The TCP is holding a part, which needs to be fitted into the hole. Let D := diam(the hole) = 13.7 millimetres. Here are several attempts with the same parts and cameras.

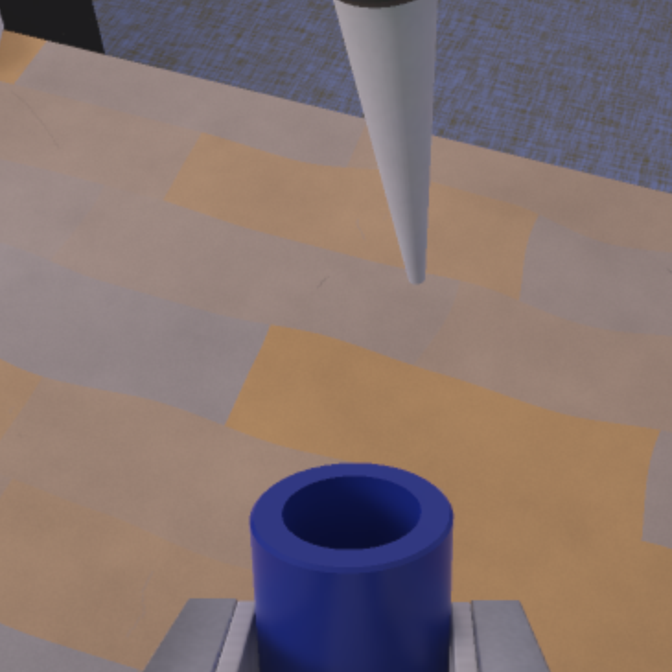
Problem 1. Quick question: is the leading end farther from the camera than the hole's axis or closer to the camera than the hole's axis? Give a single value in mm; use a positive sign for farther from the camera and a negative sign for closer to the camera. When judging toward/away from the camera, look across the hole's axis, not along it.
+4

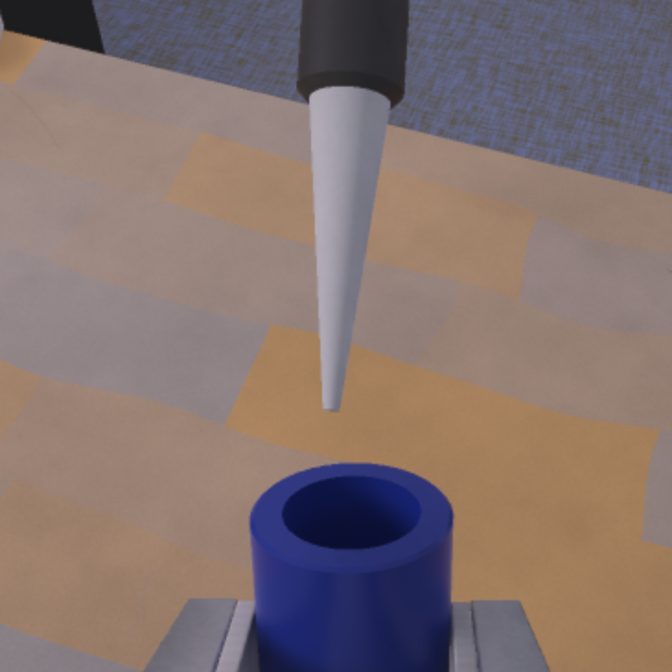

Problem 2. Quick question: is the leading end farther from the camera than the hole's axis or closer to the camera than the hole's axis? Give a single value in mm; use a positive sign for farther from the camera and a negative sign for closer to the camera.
0

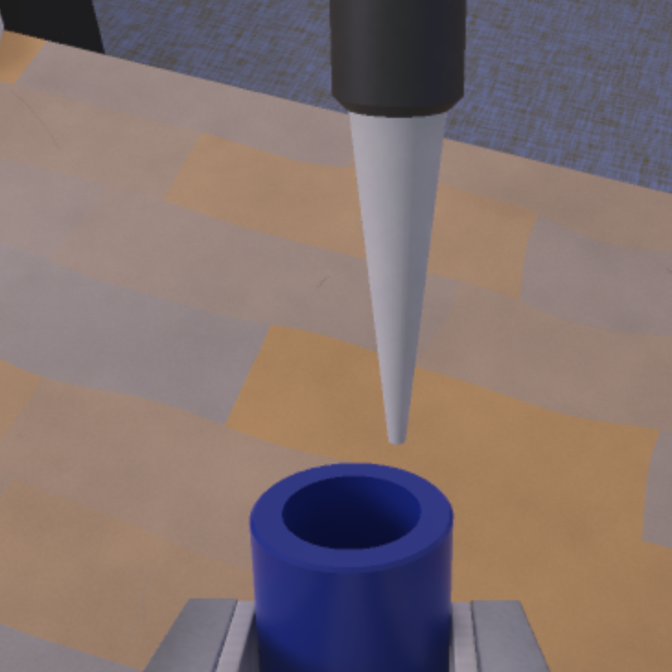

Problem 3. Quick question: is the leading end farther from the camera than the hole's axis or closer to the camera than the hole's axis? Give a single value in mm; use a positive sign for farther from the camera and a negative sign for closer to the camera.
-4

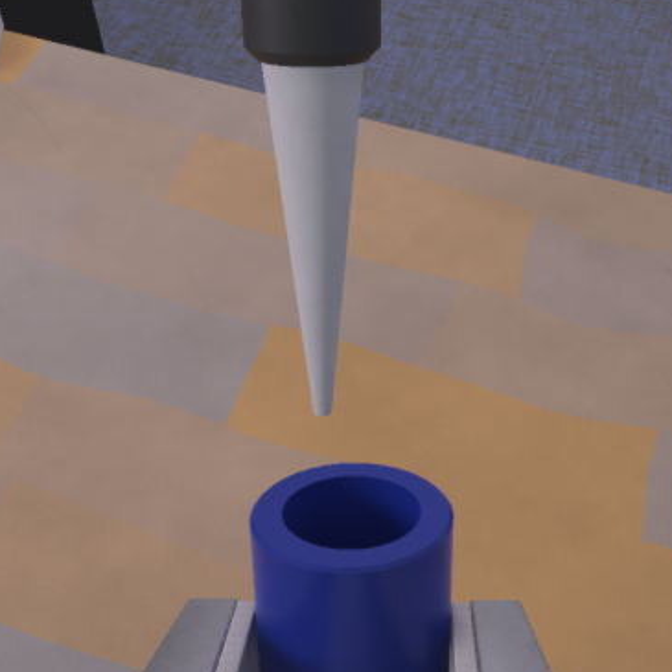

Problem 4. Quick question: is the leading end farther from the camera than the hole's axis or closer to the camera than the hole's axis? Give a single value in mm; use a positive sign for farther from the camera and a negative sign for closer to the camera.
-5

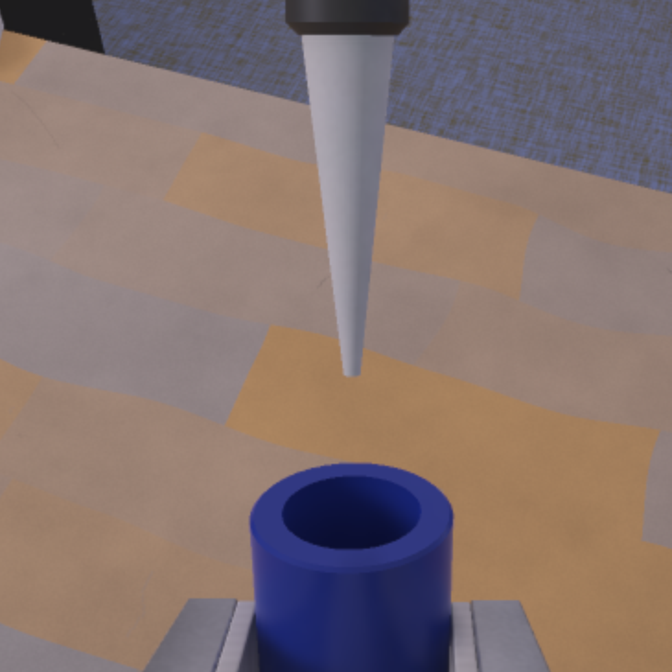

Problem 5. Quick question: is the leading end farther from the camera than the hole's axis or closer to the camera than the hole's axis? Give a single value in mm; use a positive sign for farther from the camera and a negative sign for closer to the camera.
+1

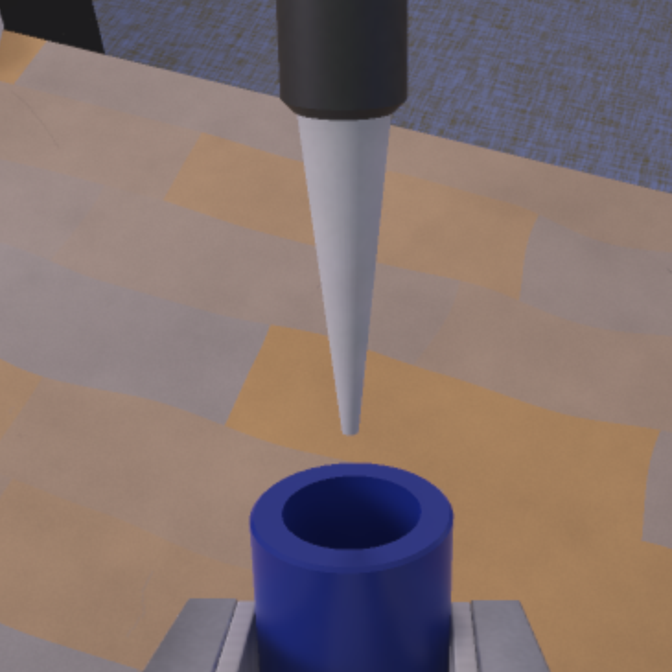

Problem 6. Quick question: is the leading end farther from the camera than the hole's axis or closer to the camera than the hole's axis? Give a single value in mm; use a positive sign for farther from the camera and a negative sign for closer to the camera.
0

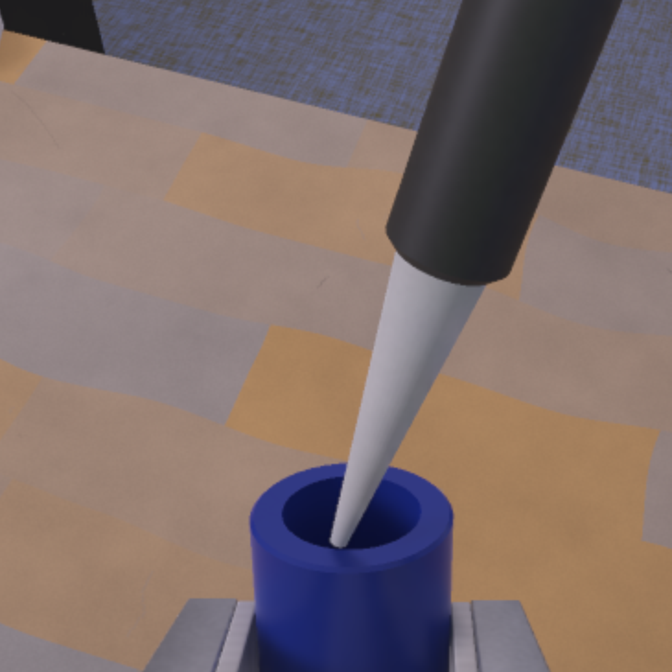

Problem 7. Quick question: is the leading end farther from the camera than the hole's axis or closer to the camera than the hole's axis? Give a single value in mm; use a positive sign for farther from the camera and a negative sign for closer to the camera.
-6

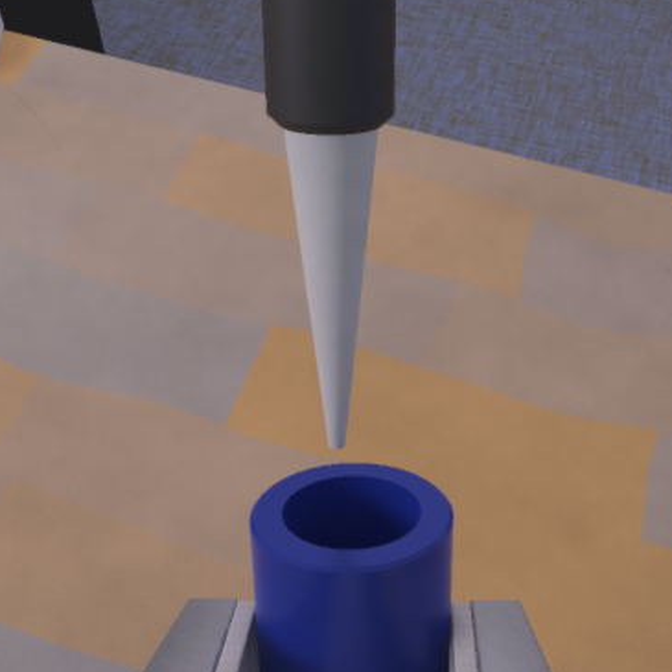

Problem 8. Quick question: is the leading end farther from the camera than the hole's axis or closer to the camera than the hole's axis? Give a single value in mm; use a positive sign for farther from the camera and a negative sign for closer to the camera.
-1
